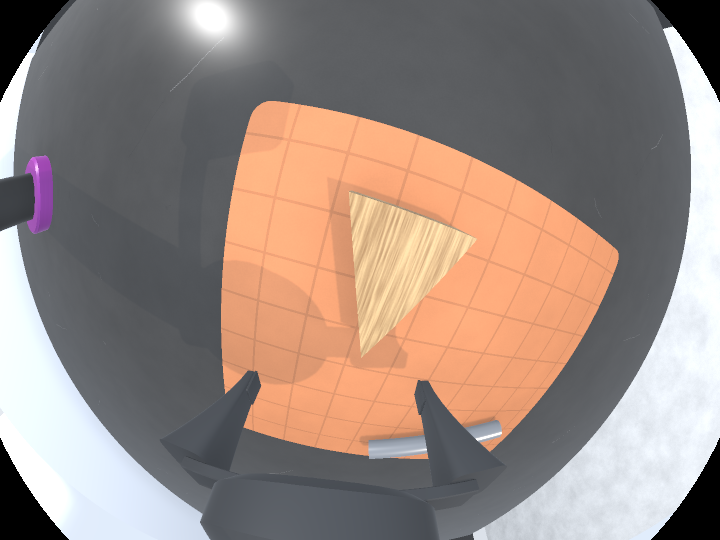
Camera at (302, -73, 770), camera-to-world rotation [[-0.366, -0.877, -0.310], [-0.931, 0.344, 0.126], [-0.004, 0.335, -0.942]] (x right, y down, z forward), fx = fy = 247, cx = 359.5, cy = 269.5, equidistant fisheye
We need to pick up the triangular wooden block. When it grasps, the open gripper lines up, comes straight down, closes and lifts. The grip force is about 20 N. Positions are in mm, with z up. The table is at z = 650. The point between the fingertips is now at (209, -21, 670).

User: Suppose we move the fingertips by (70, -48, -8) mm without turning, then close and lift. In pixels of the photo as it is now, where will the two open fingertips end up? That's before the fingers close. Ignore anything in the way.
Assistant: (273, 234) and (468, 242)

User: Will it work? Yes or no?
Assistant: Yes

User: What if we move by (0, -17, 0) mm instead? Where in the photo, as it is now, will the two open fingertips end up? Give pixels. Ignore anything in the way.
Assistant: (282, 373) and (443, 377)

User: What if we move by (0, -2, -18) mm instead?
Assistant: (270, 359) and (414, 366)

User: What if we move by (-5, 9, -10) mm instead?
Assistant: (257, 375) and (400, 385)

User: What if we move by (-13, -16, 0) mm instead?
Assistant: (292, 388) and (446, 390)

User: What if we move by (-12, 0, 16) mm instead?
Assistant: (262, 410) and (425, 418)

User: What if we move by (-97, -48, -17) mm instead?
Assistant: (386, 429) and (488, 418)
